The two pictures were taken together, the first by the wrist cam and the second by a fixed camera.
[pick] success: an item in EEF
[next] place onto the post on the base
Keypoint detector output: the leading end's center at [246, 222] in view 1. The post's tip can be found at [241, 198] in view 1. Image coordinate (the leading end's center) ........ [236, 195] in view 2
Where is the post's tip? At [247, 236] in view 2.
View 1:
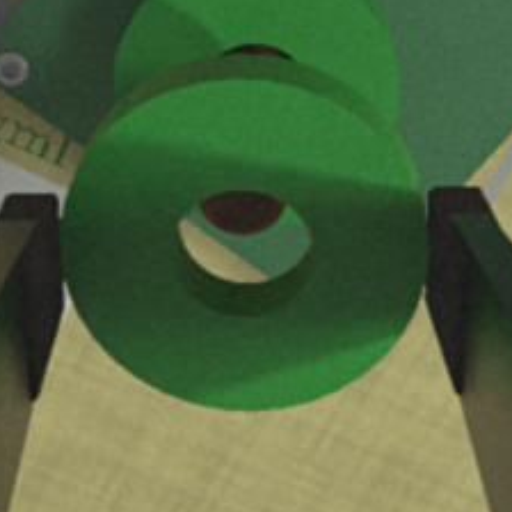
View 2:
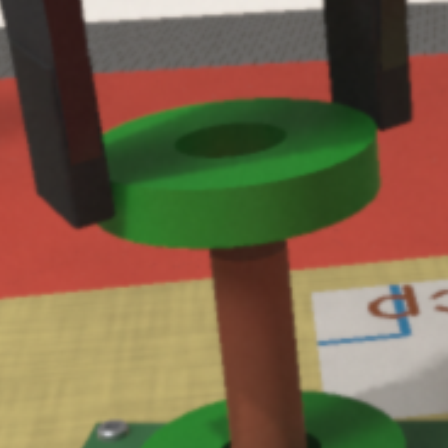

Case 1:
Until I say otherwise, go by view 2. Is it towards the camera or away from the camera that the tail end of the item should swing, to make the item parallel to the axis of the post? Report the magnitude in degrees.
0 deg
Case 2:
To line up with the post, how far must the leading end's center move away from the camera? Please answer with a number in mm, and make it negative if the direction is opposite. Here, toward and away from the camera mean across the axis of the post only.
0.6
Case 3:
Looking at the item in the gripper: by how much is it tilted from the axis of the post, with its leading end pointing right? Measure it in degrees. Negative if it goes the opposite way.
0
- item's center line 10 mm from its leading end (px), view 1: [242, 252]
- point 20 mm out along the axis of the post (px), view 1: [233, 257]
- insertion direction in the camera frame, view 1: [0.06, -0.43, 0.90]
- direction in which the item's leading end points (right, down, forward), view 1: [0.06, -0.43, 0.90]
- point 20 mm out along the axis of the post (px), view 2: [236, 134]
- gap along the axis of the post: 8.5 mm
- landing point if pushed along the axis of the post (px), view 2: [241, 238]
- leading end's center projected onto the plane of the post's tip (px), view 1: [249, 198]
